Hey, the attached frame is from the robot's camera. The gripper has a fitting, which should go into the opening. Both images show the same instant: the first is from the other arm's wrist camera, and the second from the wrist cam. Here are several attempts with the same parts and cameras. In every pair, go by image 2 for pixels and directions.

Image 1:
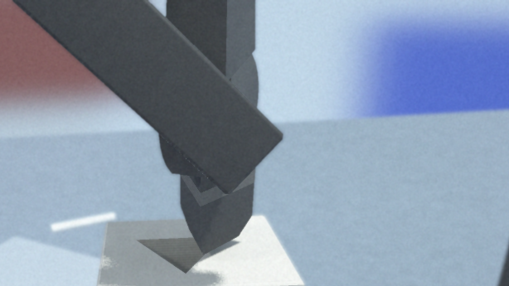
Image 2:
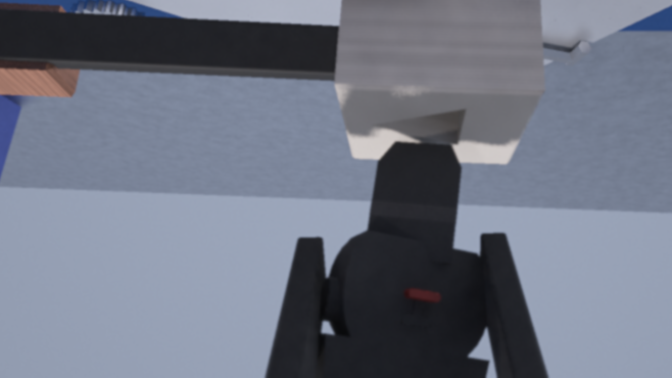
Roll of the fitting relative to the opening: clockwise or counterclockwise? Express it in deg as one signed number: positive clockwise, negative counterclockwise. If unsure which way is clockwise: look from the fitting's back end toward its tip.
20
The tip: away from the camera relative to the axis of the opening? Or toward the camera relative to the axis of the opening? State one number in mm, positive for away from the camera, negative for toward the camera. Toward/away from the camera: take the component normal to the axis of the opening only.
5.6
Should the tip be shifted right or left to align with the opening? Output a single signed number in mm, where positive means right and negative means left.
0.9
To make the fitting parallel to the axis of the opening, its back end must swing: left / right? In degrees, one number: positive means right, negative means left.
6
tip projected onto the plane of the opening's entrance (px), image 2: (425, 137)

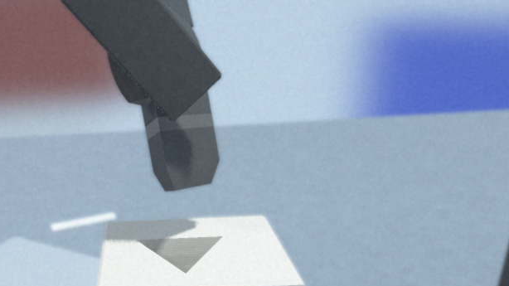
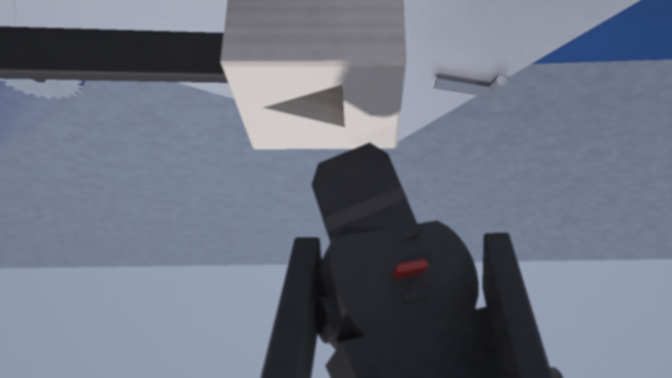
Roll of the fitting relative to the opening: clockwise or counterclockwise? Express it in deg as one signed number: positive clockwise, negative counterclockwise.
19
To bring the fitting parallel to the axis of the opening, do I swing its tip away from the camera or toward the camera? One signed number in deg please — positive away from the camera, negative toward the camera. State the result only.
-10
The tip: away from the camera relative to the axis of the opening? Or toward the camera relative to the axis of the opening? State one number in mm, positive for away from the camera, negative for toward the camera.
0.8
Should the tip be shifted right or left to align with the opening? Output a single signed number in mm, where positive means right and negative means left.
-6.0
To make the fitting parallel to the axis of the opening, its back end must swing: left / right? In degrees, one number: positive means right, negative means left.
-18
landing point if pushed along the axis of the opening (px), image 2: (347, 109)

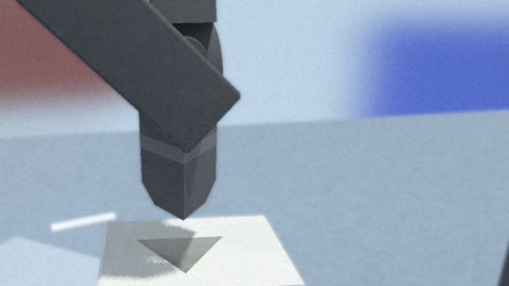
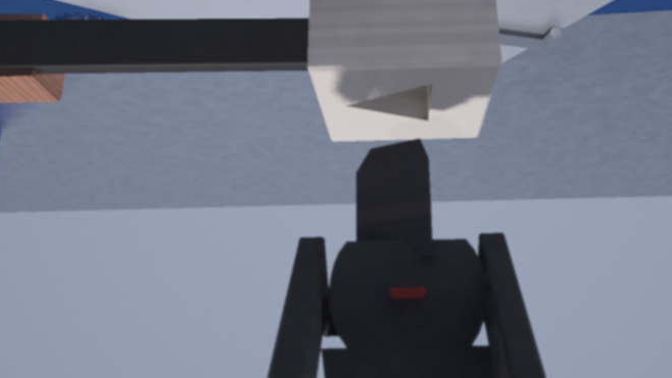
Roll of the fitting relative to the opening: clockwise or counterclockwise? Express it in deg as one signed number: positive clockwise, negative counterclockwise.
0
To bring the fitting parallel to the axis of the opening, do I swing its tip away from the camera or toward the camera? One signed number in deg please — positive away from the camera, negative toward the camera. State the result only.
0
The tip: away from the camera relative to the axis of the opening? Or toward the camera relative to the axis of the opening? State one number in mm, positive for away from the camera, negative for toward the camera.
0.0
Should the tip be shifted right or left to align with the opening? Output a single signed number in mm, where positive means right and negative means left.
0.0
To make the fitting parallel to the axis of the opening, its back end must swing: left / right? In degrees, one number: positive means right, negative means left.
0
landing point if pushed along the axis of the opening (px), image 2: (401, 104)

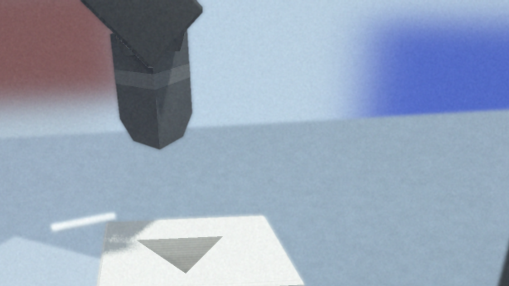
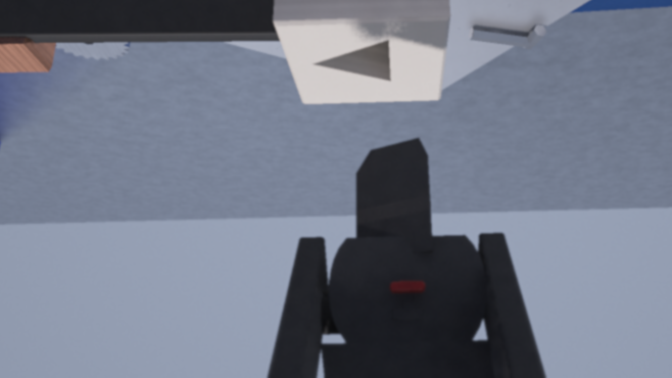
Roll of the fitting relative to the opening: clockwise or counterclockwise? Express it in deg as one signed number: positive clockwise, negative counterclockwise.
0
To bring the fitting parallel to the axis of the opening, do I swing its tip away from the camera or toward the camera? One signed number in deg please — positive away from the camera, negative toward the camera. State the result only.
-3
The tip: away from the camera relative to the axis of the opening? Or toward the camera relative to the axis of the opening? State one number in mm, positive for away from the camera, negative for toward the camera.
-3.8
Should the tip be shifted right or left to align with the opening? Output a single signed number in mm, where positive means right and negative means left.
-7.0
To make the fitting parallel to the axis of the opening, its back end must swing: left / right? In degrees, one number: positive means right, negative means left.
0
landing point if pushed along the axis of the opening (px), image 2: (399, 52)

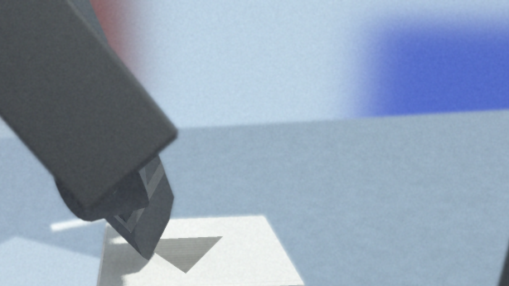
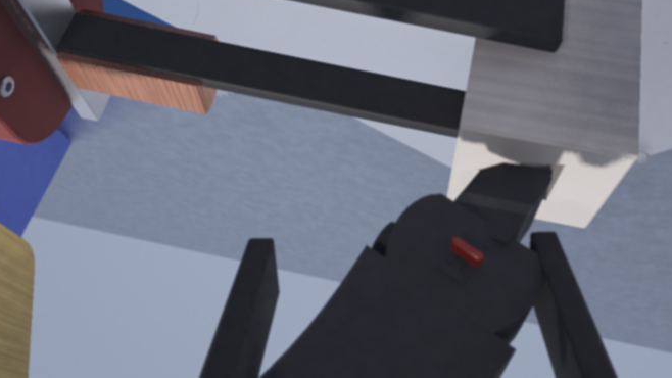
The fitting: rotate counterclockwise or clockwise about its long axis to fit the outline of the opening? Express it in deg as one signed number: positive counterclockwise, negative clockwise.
0
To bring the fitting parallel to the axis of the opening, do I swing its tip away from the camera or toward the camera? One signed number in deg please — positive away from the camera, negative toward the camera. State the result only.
-19
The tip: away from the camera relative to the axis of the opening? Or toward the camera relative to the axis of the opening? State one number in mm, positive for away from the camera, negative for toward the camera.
-6.8
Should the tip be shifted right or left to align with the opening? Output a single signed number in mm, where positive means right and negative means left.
-0.4
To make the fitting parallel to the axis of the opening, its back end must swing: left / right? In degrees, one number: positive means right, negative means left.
22
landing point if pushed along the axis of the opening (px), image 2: (532, 163)

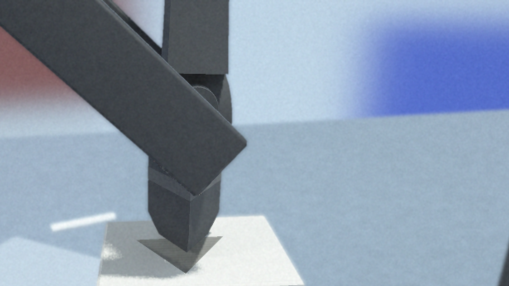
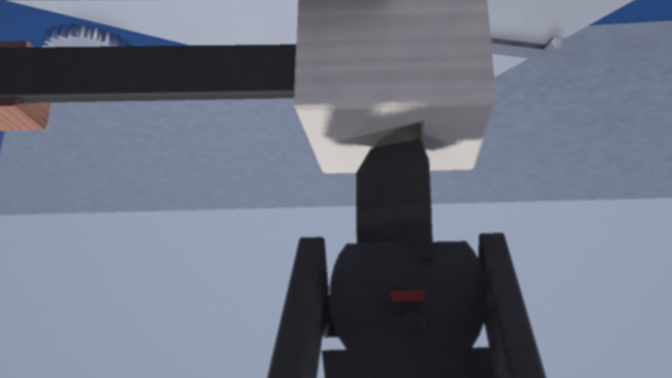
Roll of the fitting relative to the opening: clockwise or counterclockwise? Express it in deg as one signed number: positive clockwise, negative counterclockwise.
0
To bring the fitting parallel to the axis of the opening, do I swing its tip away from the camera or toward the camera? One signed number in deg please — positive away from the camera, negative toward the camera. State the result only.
2
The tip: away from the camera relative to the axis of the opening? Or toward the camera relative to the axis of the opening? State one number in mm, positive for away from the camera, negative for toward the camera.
0.7
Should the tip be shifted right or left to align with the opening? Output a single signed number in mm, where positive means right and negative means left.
-1.7
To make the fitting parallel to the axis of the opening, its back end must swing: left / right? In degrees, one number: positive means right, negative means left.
0
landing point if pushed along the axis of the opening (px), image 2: (403, 141)
